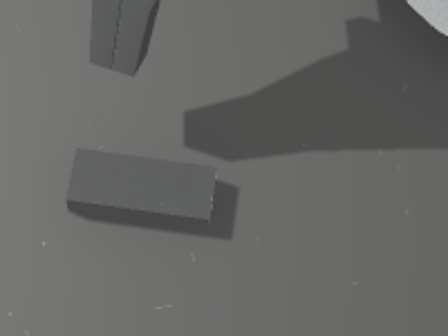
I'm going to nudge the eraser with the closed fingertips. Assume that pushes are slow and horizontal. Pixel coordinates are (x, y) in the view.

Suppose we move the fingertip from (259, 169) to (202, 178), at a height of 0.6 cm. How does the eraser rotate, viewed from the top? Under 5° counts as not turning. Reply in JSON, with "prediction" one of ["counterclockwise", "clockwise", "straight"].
{"prediction": "straight"}
